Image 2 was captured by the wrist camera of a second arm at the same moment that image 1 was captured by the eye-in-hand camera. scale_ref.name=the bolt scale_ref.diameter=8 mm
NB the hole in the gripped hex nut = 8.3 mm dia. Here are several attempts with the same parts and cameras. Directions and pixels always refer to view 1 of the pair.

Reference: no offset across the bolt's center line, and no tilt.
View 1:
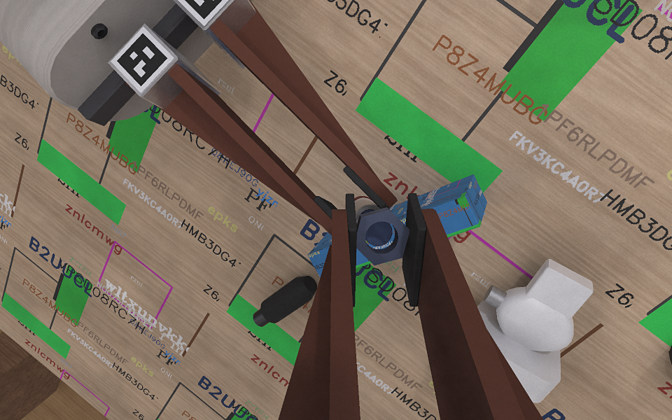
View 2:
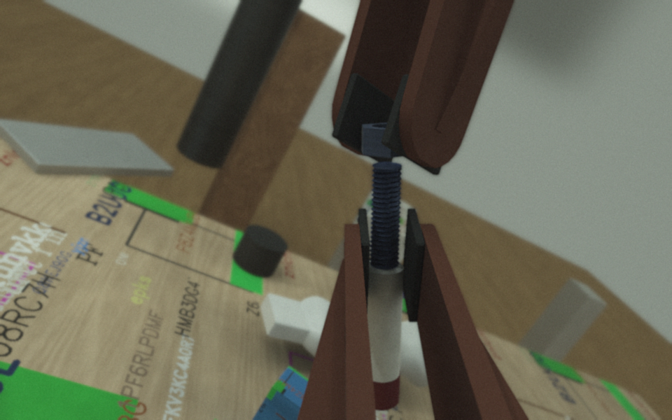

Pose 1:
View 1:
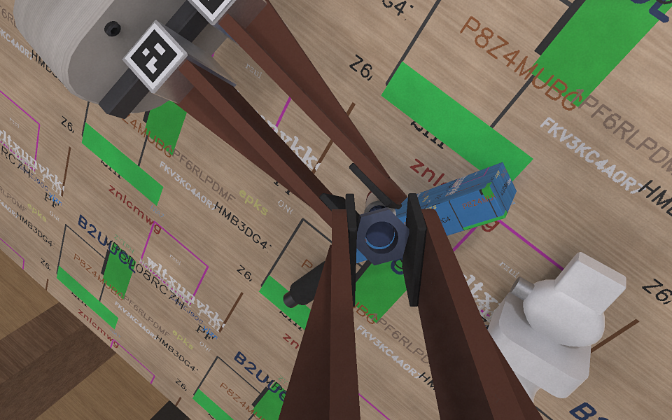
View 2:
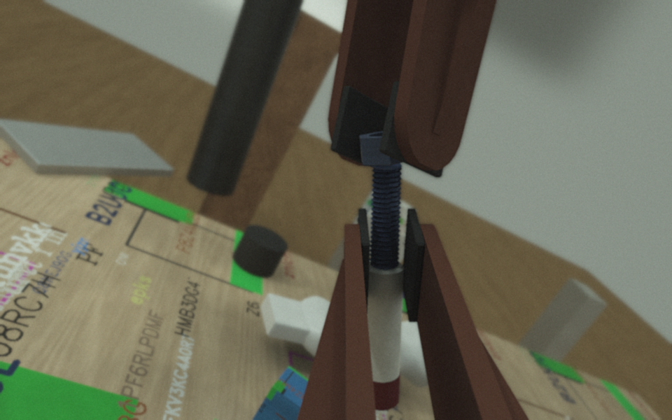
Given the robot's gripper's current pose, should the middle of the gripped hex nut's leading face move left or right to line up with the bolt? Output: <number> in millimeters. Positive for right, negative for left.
0.1
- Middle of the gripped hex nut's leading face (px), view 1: (379, 233)
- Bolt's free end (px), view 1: (379, 233)
